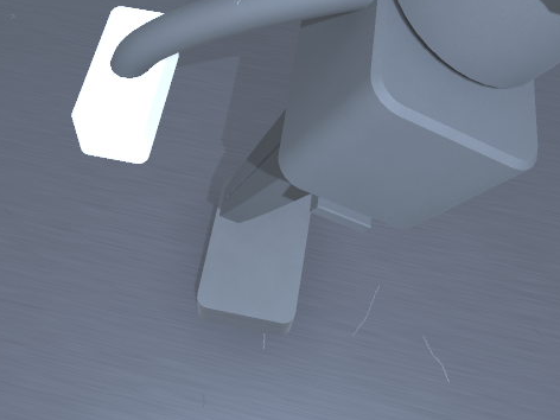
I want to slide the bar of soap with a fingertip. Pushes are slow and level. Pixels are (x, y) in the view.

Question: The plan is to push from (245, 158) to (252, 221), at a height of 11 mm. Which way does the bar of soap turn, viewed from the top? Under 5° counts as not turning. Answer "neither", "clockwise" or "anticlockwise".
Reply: neither
